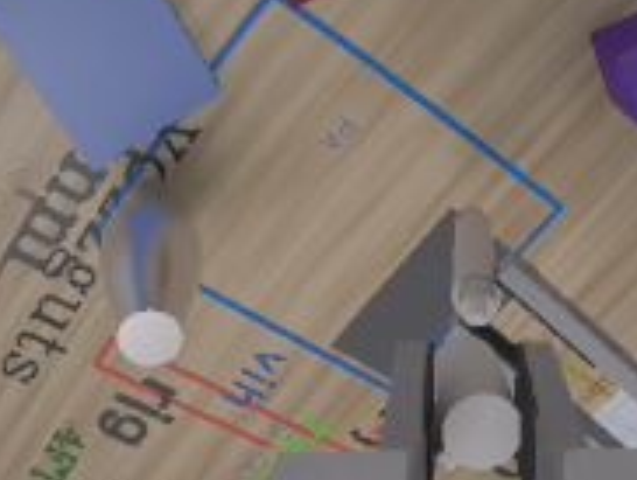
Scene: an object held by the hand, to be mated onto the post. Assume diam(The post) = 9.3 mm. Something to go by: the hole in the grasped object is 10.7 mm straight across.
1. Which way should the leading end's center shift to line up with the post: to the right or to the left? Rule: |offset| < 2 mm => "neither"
Right

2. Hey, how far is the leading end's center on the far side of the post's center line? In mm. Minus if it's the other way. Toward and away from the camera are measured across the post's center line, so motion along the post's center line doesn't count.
3.9

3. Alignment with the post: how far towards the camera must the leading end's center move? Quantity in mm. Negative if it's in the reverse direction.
3.9

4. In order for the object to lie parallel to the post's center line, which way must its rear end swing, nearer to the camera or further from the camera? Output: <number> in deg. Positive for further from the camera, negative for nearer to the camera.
-1

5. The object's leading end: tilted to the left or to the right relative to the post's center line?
Left

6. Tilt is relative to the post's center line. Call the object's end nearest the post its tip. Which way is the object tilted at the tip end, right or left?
Left
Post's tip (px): (478, 319)
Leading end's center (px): (464, 368)
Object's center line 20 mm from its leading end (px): (474, 404)
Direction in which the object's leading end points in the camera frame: [-0.11, -0.36, 0.93]
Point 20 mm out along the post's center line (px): (479, 344)

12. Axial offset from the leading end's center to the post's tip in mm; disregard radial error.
Can't tell exactly when looking along the axis: roughly 7 to 28 mm. A look from the side would help.
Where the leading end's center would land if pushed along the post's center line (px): (464, 336)
